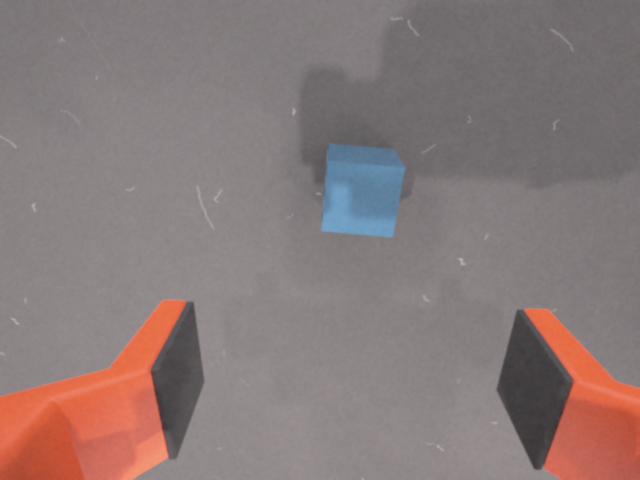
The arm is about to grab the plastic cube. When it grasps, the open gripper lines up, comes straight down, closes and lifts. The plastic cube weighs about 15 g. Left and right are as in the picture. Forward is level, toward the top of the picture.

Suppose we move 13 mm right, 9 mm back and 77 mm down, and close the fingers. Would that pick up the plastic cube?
No.

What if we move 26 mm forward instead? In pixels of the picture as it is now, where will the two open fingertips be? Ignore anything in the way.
(184, 242) and (529, 250)

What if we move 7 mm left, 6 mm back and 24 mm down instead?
(200, 307) and (445, 313)
